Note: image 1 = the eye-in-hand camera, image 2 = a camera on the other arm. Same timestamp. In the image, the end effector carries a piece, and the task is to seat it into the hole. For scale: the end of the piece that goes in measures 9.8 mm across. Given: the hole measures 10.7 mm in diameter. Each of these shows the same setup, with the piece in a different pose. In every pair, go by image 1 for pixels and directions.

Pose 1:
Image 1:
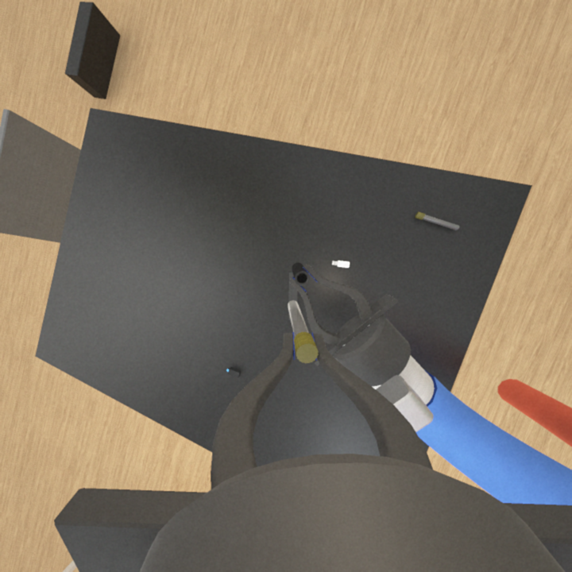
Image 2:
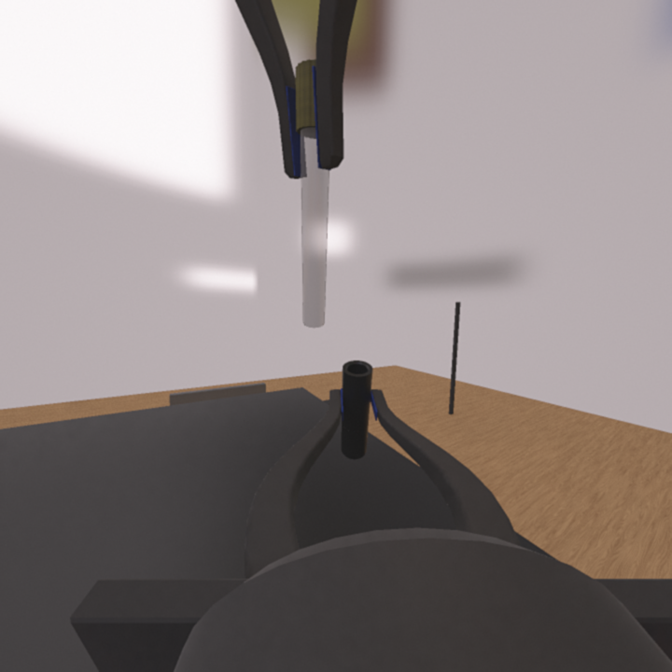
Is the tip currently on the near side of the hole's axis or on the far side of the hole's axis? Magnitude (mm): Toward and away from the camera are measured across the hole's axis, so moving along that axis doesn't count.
far side, 15.5 mm
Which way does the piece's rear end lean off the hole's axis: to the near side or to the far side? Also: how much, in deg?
near side, 0.7°
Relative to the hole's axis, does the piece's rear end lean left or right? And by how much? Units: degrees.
right, 2.8°

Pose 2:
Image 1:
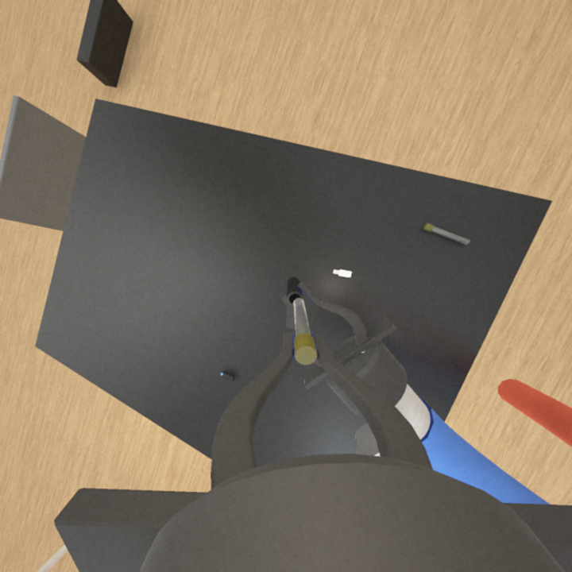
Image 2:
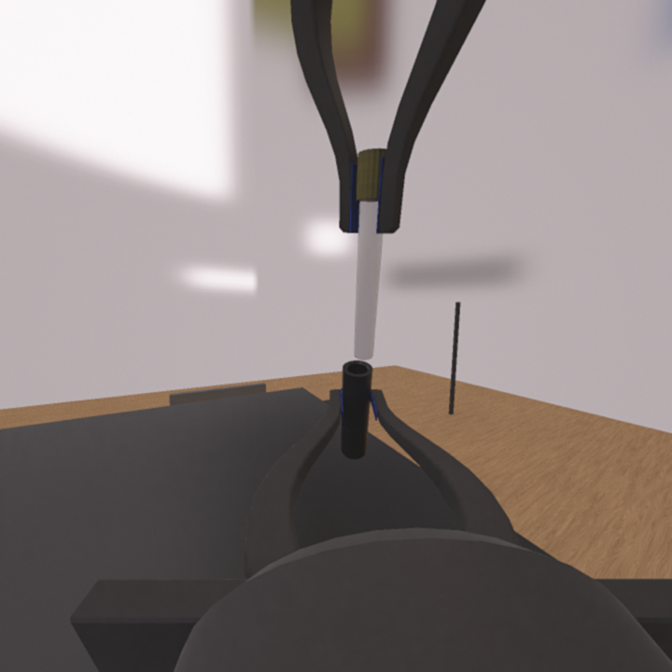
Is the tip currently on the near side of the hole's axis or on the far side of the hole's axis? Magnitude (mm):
far side, 0.6 mm
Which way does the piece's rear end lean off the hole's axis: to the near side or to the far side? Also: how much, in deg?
0.0°
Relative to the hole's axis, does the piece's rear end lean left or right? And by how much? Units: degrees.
0.0°

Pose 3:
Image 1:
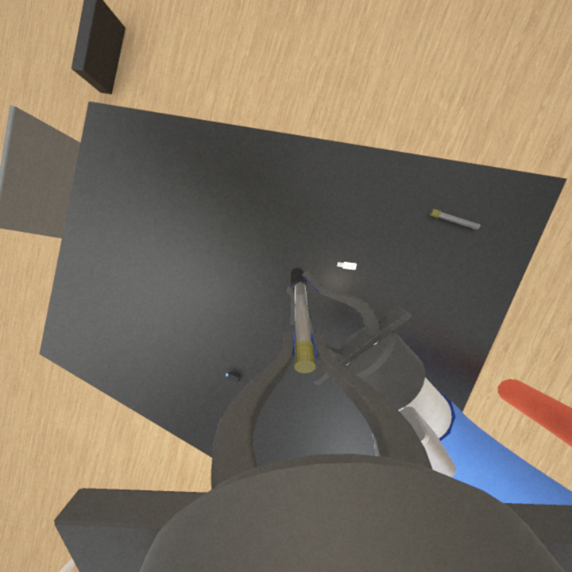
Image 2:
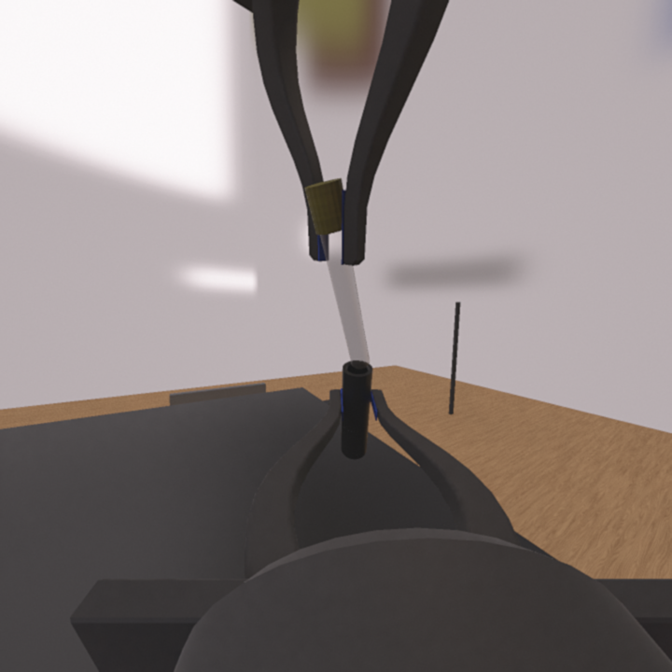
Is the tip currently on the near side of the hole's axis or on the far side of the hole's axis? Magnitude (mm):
near side, 2.7 mm
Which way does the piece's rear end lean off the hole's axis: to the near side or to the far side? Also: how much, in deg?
far side, 16.9°
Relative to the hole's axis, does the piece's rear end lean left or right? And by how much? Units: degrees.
left, 4.1°

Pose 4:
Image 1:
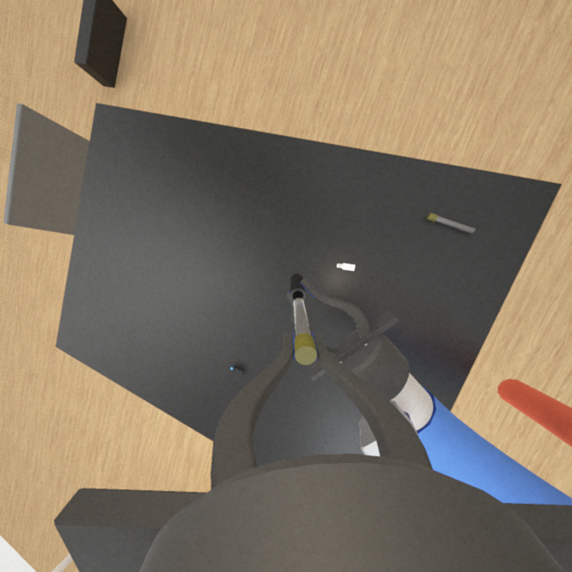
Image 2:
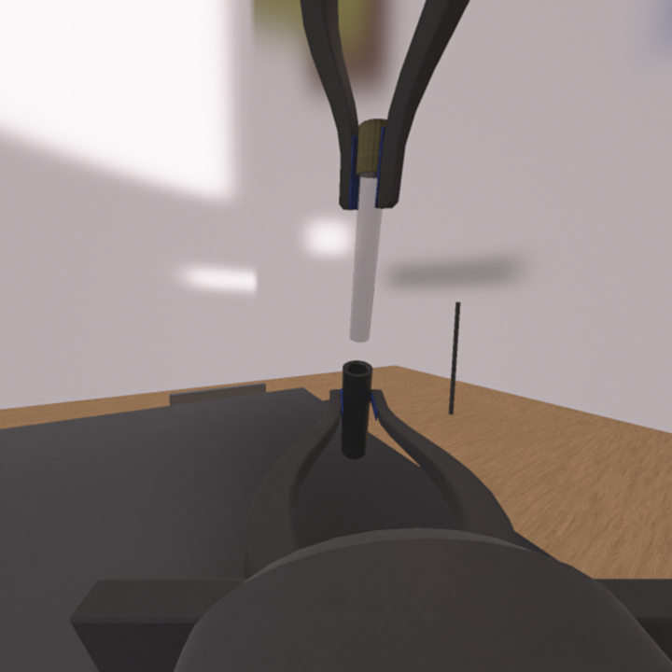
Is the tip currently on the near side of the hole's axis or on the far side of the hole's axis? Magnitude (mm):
far side, 0.1 mm
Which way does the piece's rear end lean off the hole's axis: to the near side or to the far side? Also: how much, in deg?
near side, 1.7°
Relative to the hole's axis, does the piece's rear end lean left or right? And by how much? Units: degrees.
right, 1.1°

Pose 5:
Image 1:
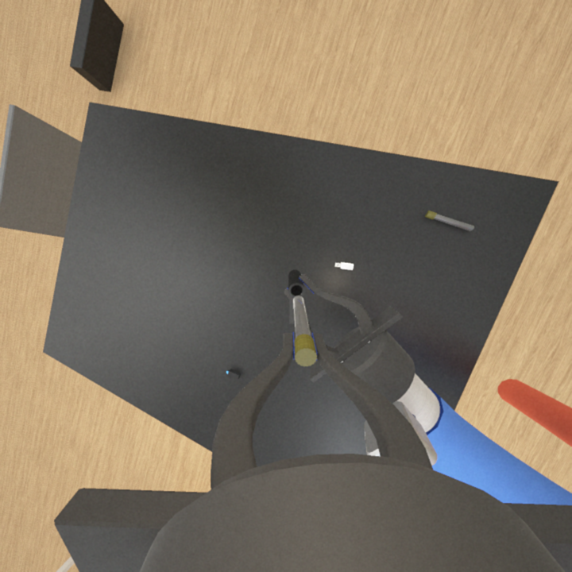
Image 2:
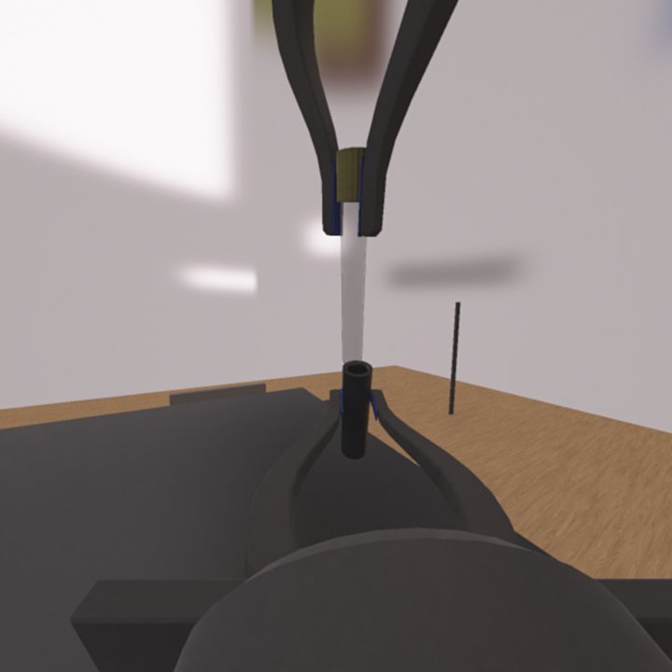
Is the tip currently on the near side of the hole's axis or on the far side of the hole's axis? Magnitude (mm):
far side, 6.6 mm
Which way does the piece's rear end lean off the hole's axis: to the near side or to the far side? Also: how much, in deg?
far side, 2.0°
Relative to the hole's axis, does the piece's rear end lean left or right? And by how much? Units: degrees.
0.0°

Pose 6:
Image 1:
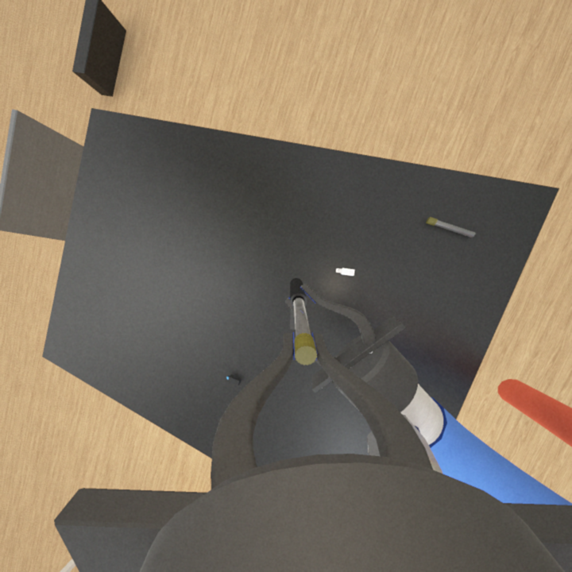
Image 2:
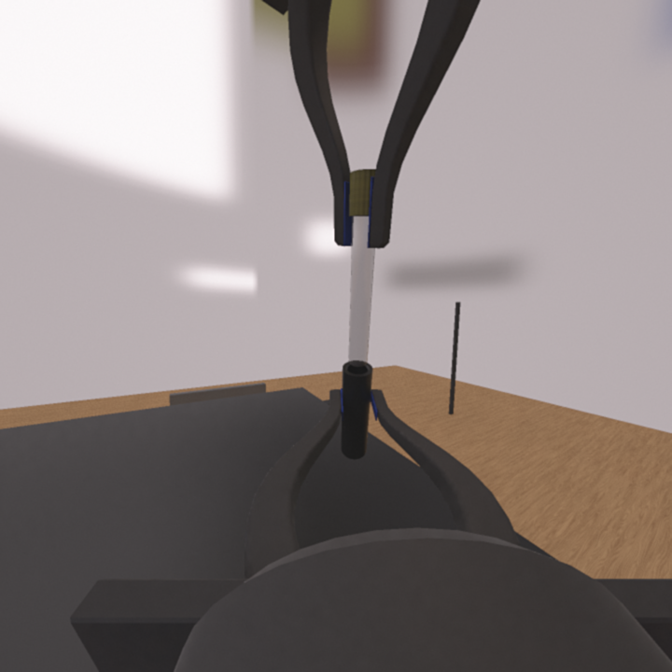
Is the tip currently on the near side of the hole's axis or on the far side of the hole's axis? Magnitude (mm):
0.0 mm
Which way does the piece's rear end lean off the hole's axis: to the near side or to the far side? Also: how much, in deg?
0.0°
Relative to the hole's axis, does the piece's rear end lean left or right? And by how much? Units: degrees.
0.0°
